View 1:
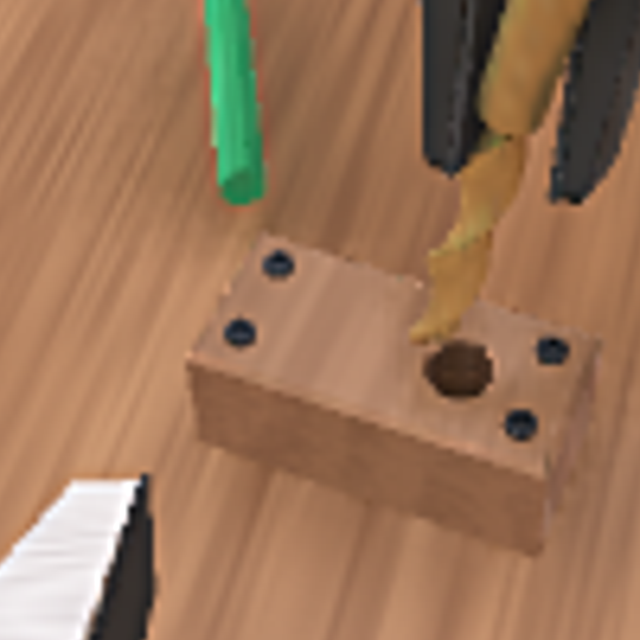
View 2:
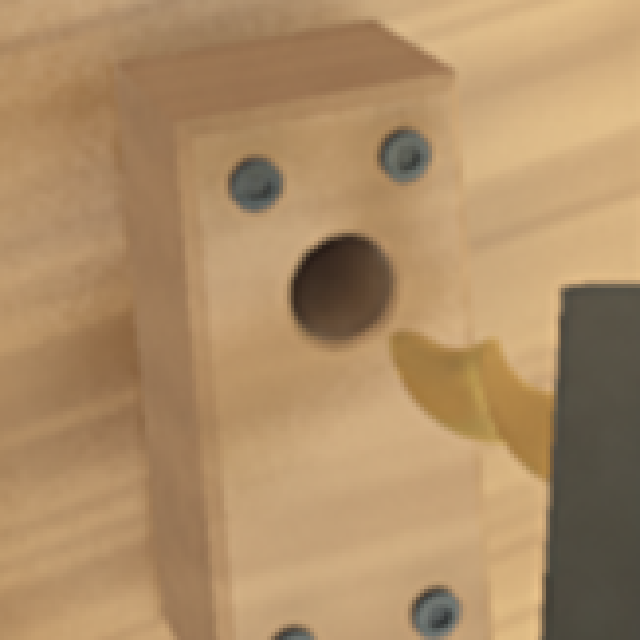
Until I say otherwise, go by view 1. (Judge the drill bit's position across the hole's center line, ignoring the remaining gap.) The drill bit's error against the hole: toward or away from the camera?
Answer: Toward

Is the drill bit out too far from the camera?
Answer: No

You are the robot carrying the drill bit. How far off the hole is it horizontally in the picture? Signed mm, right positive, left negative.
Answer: -3.5 mm

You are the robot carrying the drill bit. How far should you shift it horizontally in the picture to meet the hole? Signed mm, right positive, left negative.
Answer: +3.5 mm

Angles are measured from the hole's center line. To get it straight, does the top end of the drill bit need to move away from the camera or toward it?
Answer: Away

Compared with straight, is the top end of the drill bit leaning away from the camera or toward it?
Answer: Toward

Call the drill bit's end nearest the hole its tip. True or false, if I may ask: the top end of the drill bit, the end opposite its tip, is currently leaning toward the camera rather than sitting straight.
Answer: True

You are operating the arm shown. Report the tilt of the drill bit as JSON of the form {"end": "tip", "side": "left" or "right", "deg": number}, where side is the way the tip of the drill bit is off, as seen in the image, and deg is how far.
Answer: {"end": "tip", "side": "left", "deg": 10}

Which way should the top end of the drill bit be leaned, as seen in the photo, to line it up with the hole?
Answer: Left

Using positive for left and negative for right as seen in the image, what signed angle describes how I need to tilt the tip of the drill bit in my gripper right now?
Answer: -10°
